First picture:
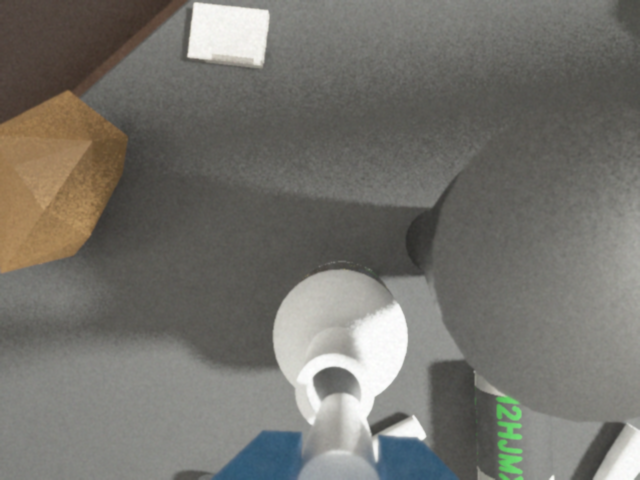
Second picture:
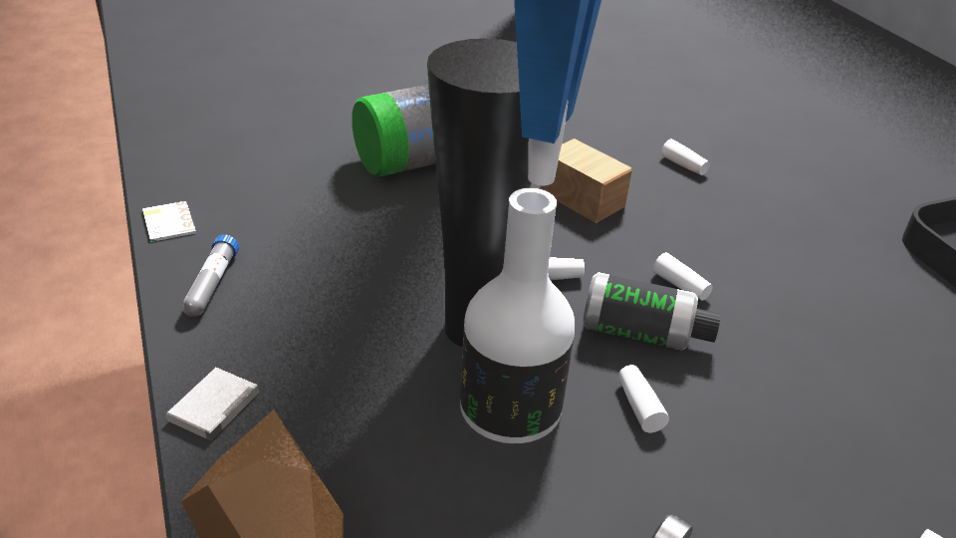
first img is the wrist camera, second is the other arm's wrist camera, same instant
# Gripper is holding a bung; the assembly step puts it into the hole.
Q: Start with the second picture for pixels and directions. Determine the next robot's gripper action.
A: Shift the bung 2.1 mm left and 1.1 mm closer to the camera. Then push it straight in.
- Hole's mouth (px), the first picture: [334, 393]
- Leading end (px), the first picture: [340, 416]
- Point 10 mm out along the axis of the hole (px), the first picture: [333, 408]
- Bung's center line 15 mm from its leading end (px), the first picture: [339, 446]
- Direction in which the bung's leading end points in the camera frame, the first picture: [0.05, -0.02, 1.00]
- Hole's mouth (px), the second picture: [532, 200]
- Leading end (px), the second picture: [541, 178]
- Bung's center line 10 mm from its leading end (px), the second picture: [543, 154]
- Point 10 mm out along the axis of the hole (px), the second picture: [535, 177]
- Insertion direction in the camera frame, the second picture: [-0.05, 0.79, 0.61]
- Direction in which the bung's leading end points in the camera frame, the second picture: [-0.05, 0.80, 0.60]
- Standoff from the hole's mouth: 9.2 mm
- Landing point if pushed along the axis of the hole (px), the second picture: [538, 199]
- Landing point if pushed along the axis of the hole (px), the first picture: [341, 401]
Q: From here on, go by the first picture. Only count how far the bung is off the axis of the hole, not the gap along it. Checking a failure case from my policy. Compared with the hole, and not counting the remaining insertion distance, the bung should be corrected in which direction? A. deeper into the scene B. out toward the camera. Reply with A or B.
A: B
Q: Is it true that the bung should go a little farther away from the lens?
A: No
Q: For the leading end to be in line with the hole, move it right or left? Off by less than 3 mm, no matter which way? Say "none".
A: none
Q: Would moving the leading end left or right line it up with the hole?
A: Left
